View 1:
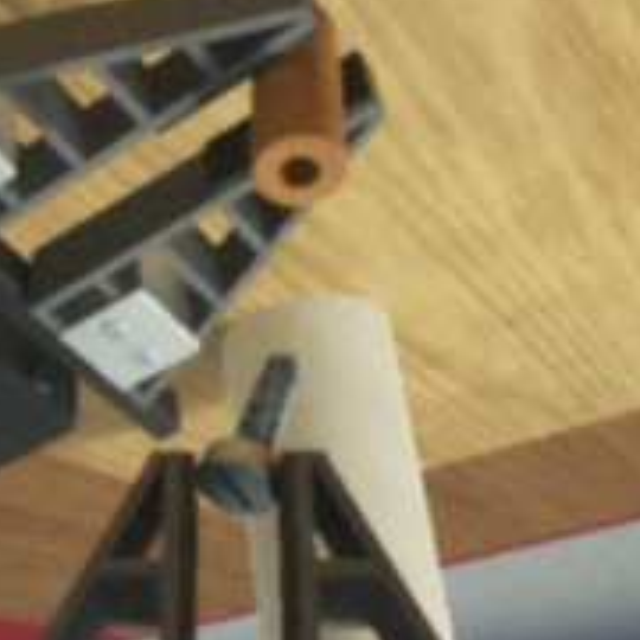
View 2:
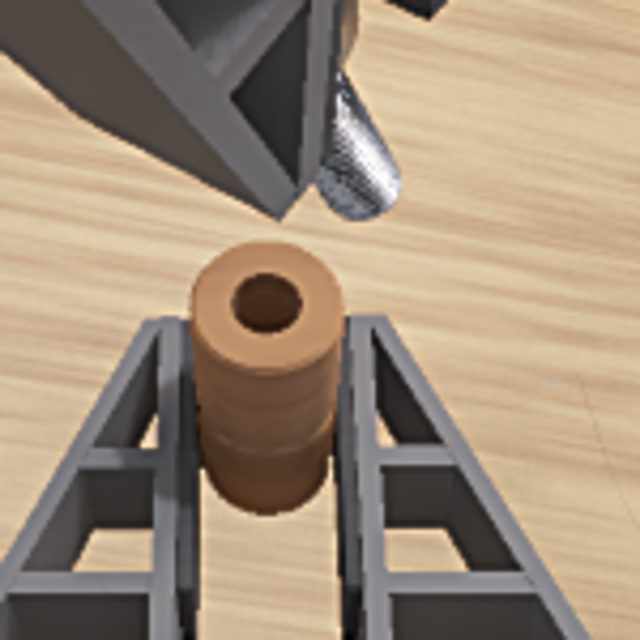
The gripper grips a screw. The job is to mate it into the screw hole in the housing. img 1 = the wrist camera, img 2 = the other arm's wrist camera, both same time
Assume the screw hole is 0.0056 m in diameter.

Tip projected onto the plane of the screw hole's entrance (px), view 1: x=279, y=221
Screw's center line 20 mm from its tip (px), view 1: x=238, y=477

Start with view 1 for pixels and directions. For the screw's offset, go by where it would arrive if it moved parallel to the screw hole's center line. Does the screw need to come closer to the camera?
Yes.
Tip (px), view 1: x=284, y=367
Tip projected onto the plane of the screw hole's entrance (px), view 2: x=344, y=378
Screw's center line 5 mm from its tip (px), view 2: x=341, y=151
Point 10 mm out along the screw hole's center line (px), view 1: x=302, y=227
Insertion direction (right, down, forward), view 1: [0.04, -0.81, 0.59]
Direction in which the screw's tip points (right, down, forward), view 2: [0.37, 0.36, 0.86]

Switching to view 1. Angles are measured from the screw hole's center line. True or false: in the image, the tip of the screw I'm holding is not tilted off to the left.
True

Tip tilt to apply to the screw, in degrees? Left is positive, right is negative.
+16.0°
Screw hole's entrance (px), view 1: x=299, y=172

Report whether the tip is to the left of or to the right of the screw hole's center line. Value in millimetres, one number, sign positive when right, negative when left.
-3.0

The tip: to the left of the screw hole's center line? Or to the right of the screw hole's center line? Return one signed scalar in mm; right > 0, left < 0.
-3.0
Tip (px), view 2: x=363, y=187

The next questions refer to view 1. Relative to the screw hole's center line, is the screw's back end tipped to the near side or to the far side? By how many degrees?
Near side, 12.5°

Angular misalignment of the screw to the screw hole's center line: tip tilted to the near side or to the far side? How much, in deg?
Far side, 12.5°
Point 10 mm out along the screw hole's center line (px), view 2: x=266, y=233
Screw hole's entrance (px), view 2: x=266, y=303
